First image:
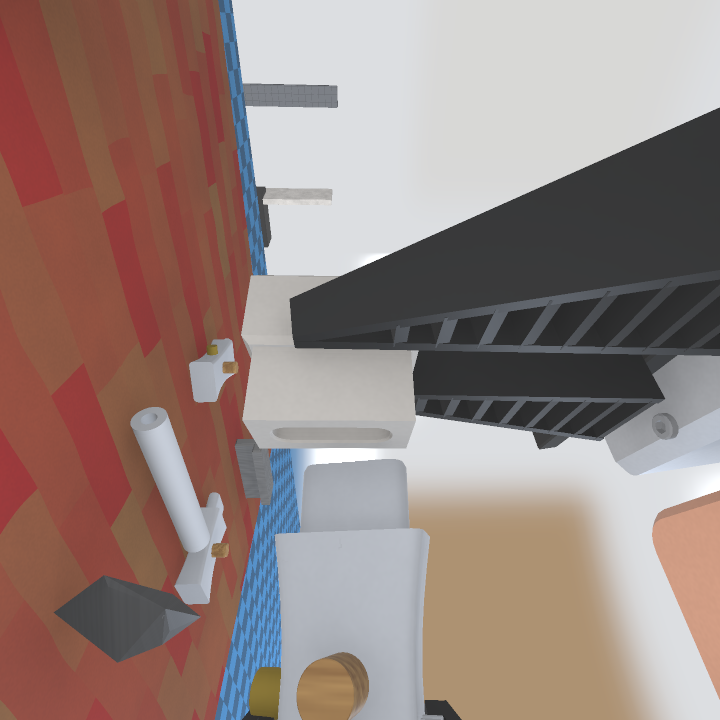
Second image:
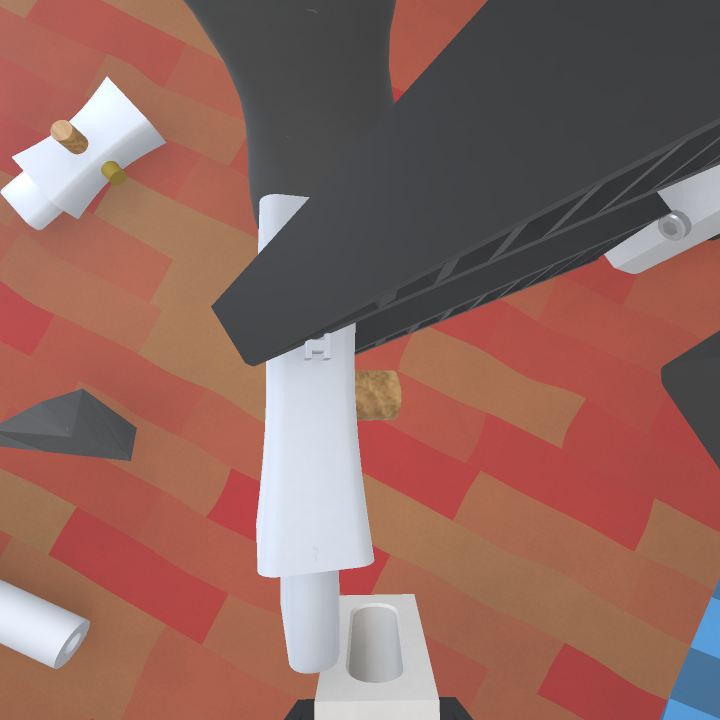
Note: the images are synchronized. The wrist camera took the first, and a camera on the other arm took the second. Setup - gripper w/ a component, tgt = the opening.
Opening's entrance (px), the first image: (331, 435)
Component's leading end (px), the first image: (354, 465)
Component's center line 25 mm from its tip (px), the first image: (353, 661)
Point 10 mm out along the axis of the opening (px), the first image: (328, 508)
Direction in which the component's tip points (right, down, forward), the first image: [0.00, -0.87, 0.50]
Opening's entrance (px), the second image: (375, 636)
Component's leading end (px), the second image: (307, 632)
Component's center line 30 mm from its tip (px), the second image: (305, 369)
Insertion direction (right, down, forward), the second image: [0.02, 0.99, -0.11]
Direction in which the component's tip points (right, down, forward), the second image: [0.02, 0.99, -0.11]
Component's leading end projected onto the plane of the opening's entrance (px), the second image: (307, 653)
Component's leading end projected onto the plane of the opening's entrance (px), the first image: (354, 452)

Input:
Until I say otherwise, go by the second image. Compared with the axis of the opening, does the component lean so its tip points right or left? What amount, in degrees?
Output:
0°

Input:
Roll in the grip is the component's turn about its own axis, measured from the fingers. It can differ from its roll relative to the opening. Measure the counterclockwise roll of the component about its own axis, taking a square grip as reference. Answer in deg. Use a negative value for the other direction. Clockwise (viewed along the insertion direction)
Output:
+15

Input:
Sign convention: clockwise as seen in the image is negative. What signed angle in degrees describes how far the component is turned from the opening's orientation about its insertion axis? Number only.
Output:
15

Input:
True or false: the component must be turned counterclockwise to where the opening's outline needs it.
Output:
False

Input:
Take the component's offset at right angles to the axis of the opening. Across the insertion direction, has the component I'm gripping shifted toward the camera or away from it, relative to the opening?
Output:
It has shifted toward the camera.

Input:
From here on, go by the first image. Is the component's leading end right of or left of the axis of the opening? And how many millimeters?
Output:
Right, 4 mm

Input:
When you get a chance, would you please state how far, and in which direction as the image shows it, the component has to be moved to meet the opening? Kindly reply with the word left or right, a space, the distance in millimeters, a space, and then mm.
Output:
left 4 mm
